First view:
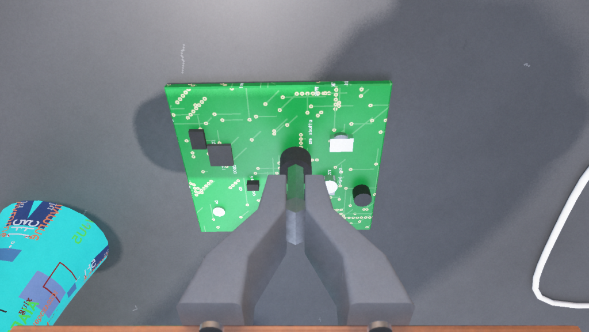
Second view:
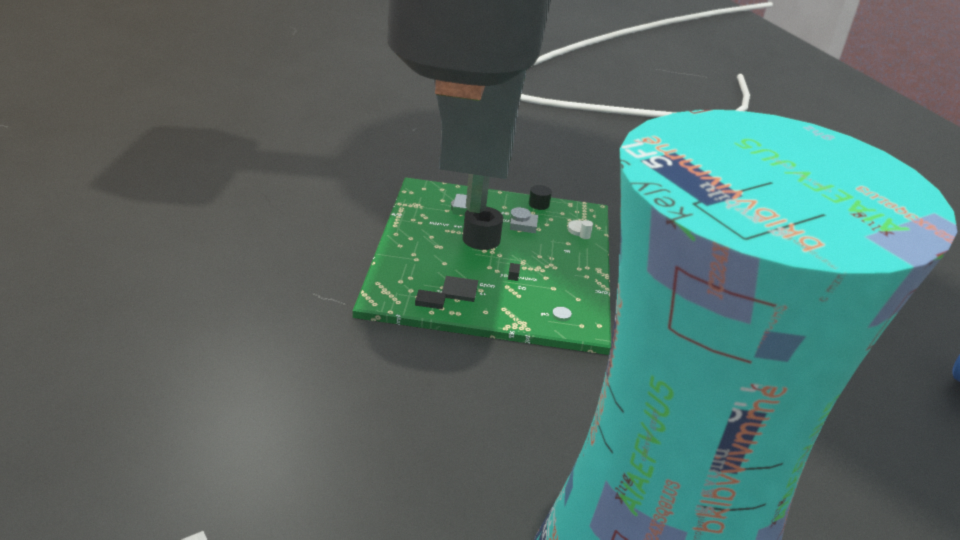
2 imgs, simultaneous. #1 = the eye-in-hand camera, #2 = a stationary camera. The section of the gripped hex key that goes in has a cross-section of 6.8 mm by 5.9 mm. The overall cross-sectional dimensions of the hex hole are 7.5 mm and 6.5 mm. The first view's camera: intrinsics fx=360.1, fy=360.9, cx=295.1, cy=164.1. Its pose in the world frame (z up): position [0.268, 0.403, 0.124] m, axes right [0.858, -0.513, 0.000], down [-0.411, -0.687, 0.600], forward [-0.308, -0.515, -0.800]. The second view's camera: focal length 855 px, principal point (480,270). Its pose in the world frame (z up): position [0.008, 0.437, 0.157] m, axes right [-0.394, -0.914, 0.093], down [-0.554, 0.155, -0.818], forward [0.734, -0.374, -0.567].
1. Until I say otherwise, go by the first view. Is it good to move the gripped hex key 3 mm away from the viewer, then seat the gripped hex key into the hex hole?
Yes. It's already straight, so go ahead.
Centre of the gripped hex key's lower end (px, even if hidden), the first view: (295,170)
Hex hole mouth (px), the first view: (295,173)
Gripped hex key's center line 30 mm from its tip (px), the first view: (295,228)
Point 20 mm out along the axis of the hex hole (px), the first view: (295,208)
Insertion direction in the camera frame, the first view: [0.00, -0.60, 0.80]
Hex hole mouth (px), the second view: (484,216)
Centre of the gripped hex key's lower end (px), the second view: (475,209)
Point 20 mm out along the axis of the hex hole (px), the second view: (490,161)
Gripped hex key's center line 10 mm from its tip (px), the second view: (478,182)
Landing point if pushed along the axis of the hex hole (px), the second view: (475,214)
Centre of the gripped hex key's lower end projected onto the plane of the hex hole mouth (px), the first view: (295,167)
